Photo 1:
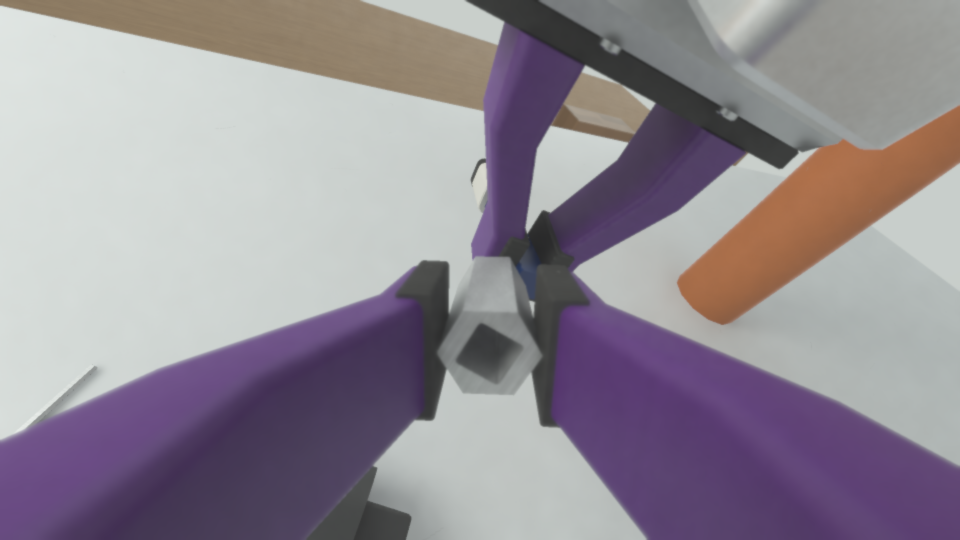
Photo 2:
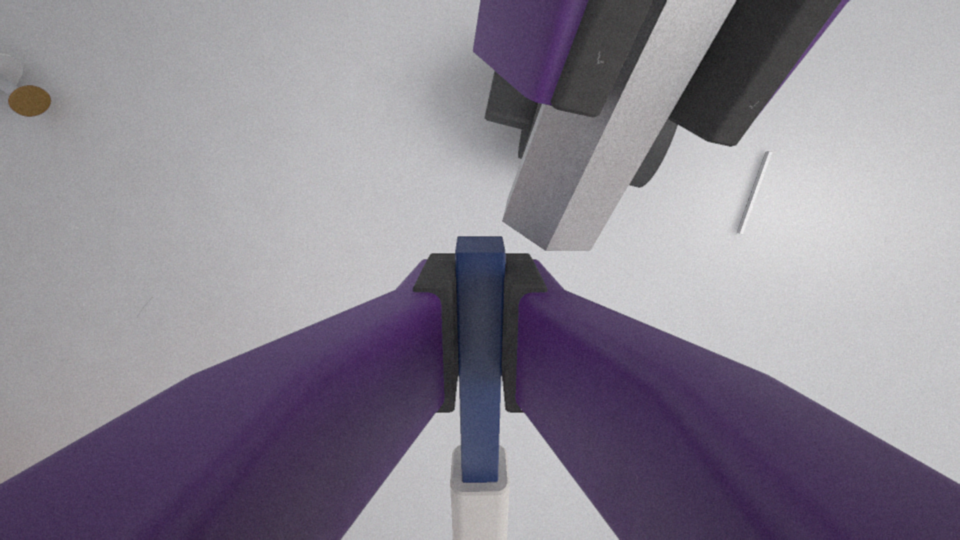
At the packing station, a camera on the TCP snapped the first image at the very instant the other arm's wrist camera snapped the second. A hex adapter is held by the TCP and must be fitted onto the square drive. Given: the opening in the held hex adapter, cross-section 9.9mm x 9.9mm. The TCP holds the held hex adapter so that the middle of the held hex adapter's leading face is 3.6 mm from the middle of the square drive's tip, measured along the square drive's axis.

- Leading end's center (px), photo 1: (492, 284)
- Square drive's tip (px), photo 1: (528, 285)
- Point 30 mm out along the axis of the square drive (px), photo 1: (555, 357)
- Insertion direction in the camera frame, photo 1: [-0.12, -0.57, 0.81]
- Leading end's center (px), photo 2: (546, 224)
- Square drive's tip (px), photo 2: (480, 243)
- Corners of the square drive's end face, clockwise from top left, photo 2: (457, 235), (502, 235), (505, 252), (454, 252)
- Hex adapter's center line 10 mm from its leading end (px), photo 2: (567, 178)
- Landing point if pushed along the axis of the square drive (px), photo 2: (545, 241)
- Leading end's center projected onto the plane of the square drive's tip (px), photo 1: (490, 277)
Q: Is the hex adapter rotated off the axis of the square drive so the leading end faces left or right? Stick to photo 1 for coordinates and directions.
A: Right
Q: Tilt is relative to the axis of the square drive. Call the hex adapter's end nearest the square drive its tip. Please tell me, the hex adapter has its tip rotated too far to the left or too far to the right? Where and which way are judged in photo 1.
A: Too far to the right.
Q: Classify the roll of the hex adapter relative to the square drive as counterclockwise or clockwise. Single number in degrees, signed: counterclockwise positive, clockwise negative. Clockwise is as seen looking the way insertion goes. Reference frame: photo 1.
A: -8
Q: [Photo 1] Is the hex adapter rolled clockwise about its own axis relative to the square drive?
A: Yes
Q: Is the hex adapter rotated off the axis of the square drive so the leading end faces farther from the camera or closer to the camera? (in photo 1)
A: Farther
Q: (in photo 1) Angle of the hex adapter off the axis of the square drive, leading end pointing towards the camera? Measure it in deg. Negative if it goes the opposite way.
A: -21
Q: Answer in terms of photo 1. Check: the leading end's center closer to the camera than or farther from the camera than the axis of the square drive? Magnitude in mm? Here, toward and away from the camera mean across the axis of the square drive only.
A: 7.4 mm closer
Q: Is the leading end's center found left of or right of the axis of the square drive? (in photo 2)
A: Right
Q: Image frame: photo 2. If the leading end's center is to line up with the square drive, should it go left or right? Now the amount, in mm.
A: 12.8 mm left
